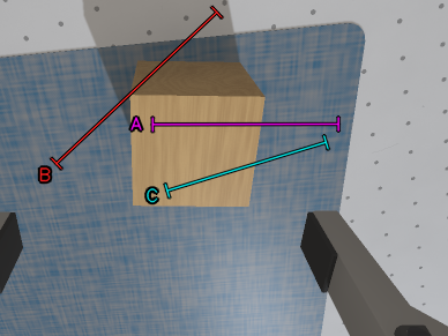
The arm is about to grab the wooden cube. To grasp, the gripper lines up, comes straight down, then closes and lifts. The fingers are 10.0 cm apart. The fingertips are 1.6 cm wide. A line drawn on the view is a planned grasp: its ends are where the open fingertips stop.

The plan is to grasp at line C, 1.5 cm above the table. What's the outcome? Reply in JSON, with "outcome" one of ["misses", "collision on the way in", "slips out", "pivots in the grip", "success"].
{"outcome": "slips out"}
